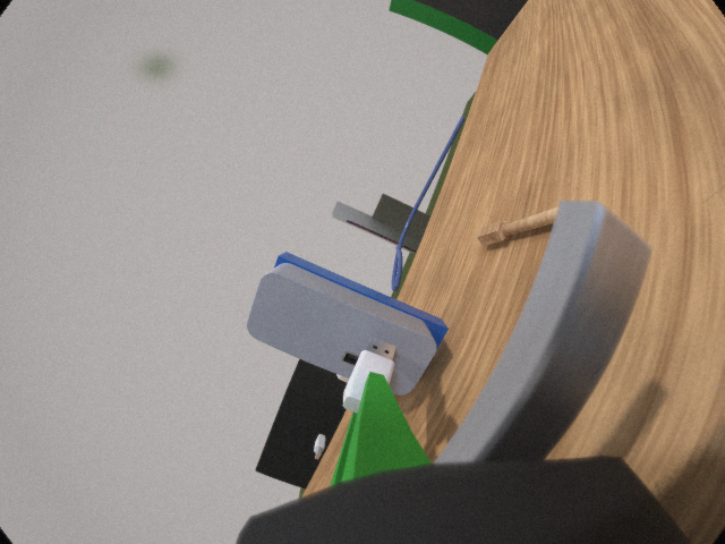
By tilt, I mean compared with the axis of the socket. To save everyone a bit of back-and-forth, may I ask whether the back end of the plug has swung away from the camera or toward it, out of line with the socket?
Away
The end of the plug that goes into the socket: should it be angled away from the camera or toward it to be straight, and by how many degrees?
Away from the camera, 13°
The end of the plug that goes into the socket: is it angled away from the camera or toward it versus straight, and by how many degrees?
Toward the camera, 13°
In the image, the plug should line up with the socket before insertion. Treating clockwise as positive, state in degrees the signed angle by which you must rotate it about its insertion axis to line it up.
+6°
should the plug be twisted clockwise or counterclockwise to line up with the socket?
clockwise
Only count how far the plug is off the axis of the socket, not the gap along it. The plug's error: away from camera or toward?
Toward the camera.
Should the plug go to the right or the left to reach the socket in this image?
The left
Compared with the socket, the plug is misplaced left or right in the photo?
Right
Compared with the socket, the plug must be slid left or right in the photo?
Left
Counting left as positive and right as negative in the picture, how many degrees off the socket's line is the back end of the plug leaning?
16°
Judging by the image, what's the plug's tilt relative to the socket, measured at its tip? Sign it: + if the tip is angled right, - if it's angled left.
16°
